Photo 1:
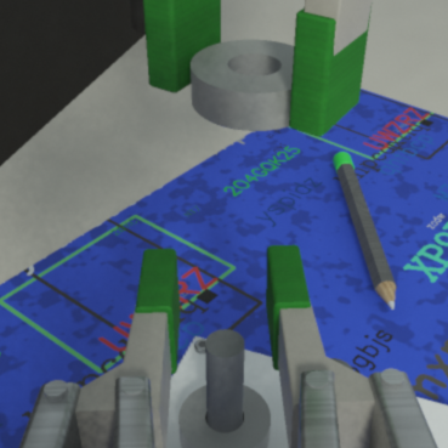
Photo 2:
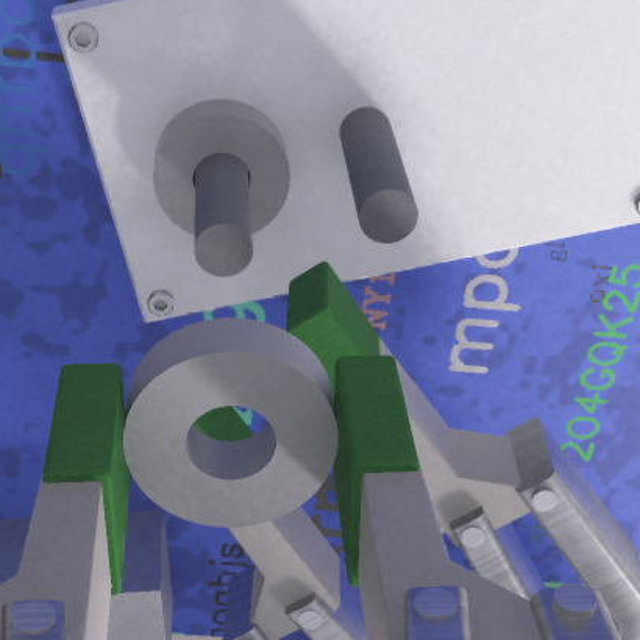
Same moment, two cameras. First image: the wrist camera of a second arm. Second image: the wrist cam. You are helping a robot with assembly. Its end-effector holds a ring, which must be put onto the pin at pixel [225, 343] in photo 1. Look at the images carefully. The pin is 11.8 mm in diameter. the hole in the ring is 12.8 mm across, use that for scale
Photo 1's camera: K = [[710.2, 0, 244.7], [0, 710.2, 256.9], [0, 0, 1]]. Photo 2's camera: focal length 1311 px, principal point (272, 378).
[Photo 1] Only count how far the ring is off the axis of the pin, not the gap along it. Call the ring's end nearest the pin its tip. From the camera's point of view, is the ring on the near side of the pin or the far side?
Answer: The far side.
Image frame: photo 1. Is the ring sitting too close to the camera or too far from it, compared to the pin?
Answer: Too far
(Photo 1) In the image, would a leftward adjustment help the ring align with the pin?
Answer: Yes
